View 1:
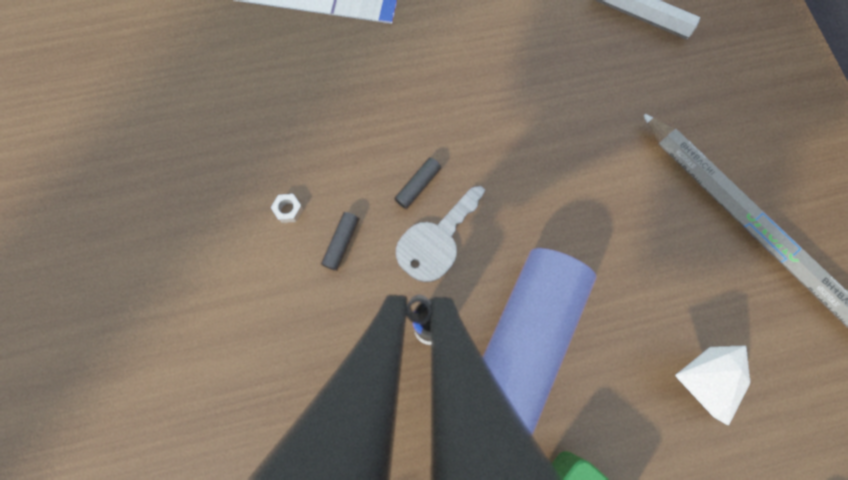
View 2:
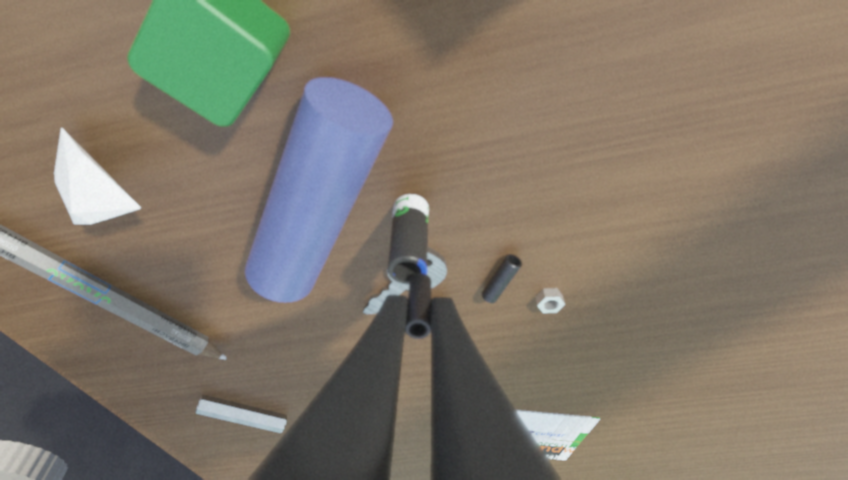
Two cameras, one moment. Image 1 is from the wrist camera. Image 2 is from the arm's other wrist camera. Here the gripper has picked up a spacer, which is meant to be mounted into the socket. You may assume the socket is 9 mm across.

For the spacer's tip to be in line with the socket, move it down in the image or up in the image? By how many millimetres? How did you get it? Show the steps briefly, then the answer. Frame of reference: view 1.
Tip at [419, 305], socket at [431, 317]
Gap along the axis ≈ 0.9 mm
Pushed straight in, it lands at [419, 306]
Its miss has a component of 11.7 px up in the image
Scale that way ≈ 3.2 px/mm
Offset = 11.7 / 3.2 = 3.7 mm
Final answer: 3.7 mm down
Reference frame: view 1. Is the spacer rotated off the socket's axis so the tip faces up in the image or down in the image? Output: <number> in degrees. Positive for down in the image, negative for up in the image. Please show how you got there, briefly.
Tip at [419, 305]
20 mm back along its center line: [419, 310]
If it were straight, that would be at [418, 295]
The difference has a component of 14.9 px down in the image
At about 3.67 px/mm, that's 14.9 / 3.67 = 4.1 mm
Its tail end leans asin(4.1 / 20) = 12° that way, so its tip points up in the image
Final answer: -12
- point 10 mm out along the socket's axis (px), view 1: [432, 314]
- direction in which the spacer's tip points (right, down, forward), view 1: [-0.01, 0.06, 1.00]
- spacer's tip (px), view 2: [420, 282]
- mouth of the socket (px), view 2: [407, 271]
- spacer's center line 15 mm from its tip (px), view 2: [418, 313]
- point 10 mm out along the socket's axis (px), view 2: [406, 296]
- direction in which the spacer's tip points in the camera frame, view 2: [0.02, -0.51, 0.86]
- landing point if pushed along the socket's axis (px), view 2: [420, 280]
